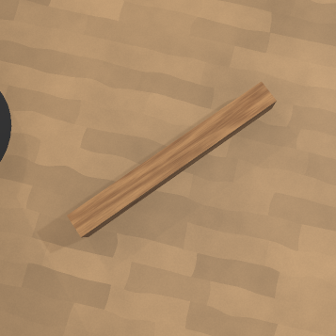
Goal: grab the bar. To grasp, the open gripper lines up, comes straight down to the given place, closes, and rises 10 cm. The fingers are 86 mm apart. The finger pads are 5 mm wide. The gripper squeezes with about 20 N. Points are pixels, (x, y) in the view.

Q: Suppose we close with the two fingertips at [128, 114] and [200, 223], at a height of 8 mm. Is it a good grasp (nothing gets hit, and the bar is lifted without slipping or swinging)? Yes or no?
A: Yes
